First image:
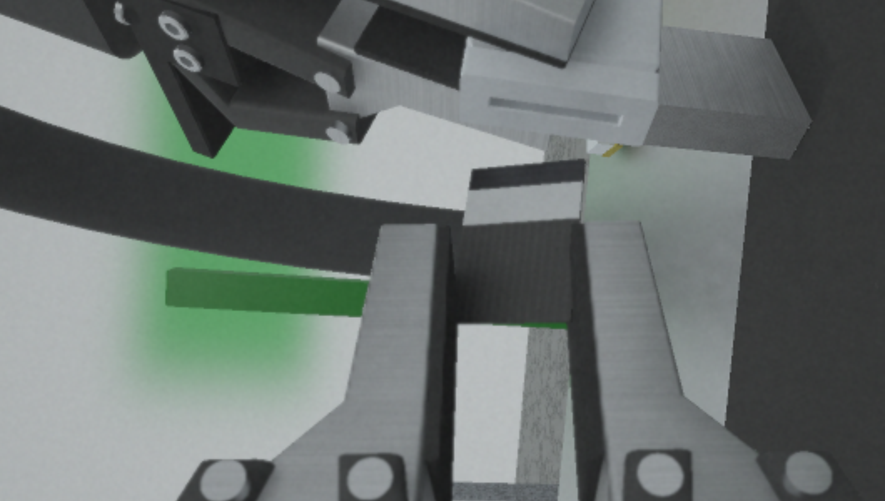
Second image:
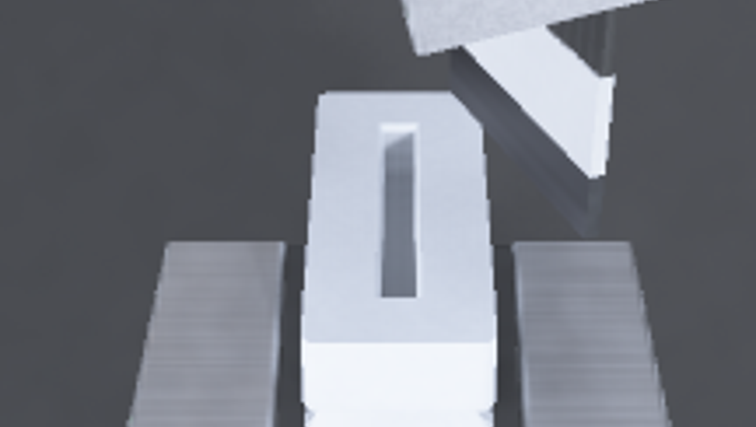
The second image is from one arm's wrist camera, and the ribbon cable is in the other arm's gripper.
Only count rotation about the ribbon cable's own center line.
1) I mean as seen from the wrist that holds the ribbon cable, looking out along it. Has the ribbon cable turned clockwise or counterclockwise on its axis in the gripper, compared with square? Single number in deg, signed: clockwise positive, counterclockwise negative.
-18
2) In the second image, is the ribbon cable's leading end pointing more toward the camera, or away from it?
away
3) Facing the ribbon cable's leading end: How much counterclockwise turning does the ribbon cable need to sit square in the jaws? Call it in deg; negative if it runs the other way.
18
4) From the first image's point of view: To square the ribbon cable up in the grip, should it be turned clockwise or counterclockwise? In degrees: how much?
18 deg clockwise
